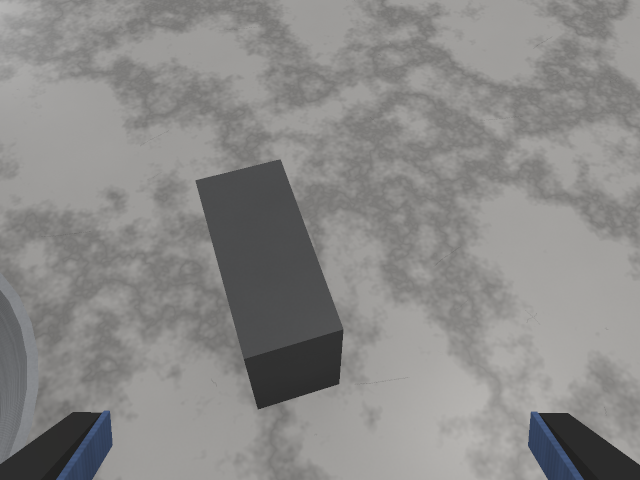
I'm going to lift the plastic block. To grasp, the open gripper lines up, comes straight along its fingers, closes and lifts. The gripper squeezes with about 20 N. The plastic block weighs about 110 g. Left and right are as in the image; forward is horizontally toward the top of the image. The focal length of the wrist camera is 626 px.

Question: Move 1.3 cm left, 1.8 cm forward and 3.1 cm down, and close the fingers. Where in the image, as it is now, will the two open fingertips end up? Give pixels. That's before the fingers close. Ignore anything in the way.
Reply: [109, 397] and [447, 398]

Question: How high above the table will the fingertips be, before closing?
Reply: 4.7 cm

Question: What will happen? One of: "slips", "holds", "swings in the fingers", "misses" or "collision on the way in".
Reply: misses
